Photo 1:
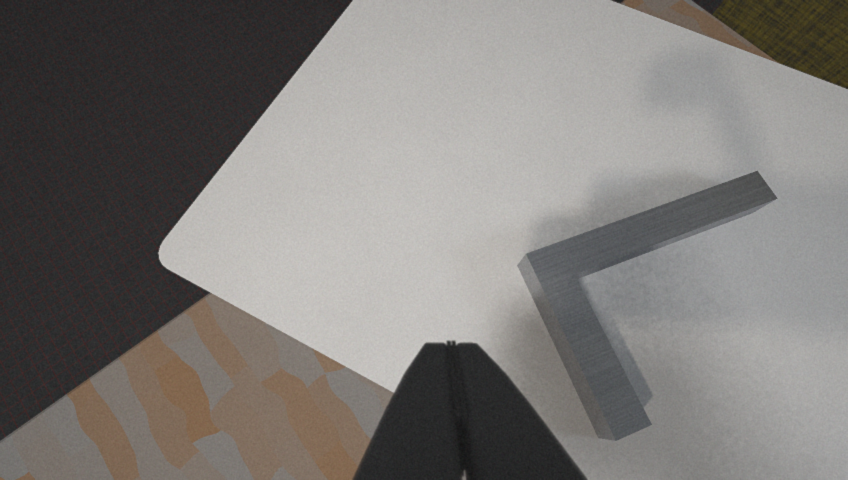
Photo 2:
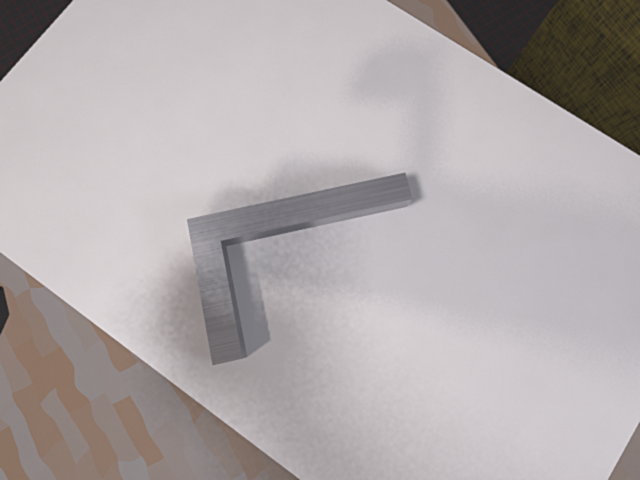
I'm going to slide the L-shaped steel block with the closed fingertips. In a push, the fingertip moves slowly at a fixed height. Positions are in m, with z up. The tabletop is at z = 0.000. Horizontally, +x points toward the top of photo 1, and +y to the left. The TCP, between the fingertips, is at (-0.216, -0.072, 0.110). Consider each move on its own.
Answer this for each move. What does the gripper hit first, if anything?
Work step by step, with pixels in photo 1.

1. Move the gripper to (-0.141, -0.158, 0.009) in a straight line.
Path of the gripper's tip: (449, 366) to (588, 240)
Height above the table: 0.110 m to 0.009 m
After 0.130 m, a finger hits the L-shaped steel block at (574, 264).
Answer: The L-shaped steel block

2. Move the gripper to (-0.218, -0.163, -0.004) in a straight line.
Path of the gripper's tip: (449, 366) to (610, 392)
Height above the table: 0.110 m to -0.004 m
After 0.112 m, a finger hits the L-shaped steel block at (598, 405).
Answer: The L-shaped steel block
